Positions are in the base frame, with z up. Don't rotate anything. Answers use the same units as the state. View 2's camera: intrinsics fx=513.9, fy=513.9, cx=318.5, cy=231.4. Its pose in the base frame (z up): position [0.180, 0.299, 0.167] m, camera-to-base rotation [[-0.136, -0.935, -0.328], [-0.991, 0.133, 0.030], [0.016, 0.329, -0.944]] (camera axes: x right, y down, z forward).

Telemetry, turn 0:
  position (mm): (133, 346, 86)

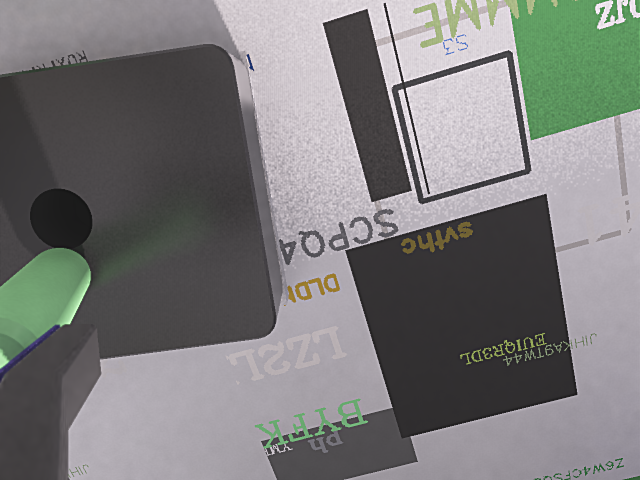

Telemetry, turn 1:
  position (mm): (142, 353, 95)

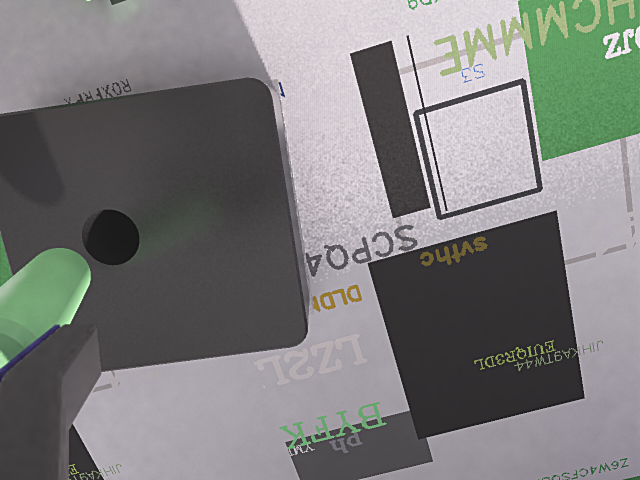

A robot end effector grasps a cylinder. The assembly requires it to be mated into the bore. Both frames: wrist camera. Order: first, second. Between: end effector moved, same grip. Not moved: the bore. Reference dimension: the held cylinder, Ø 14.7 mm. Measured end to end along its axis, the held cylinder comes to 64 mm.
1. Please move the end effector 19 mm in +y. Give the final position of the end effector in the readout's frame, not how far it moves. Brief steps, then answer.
Now at (142, 353, 95)
Move by (0, 19, 0)
x: 142 + 0 = 142
y: 353 + 19 = 372
z: 95 + 0 = 95
Answer: (142, 372, 95)
